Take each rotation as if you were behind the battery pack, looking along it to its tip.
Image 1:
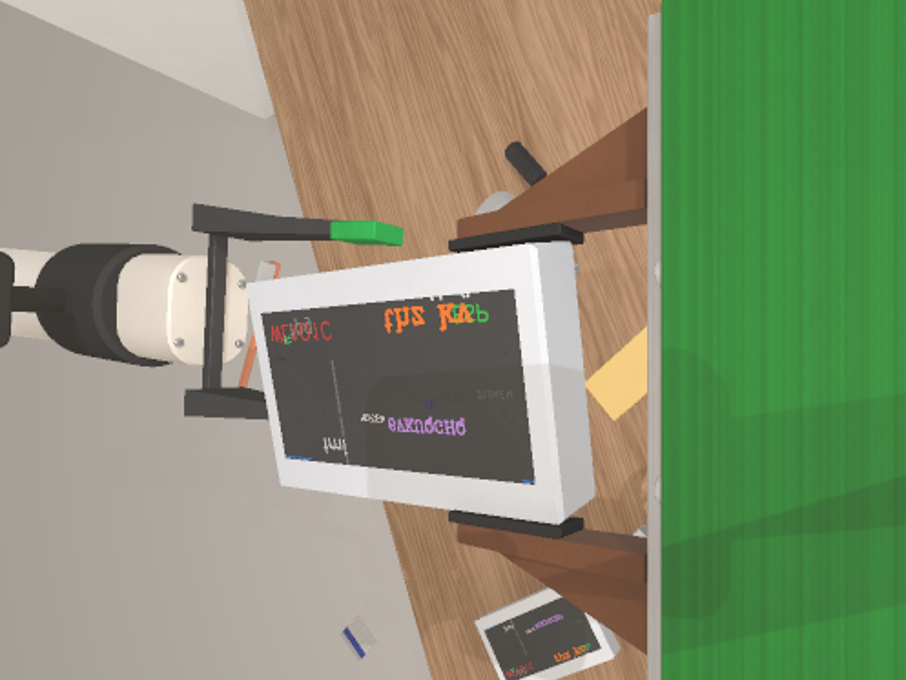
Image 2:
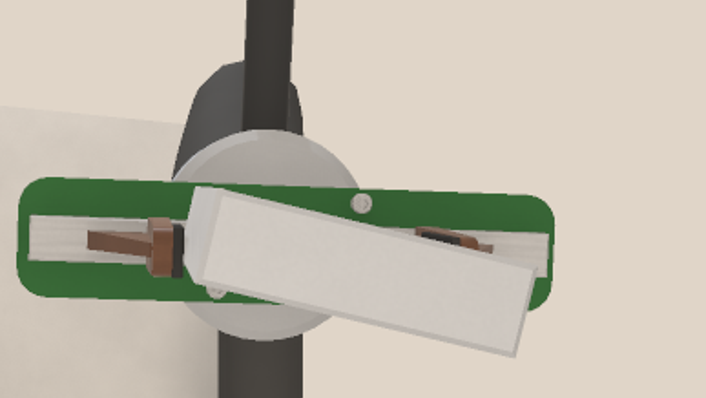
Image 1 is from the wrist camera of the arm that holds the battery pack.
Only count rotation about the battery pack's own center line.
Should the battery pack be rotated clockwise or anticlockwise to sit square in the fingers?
clockwise
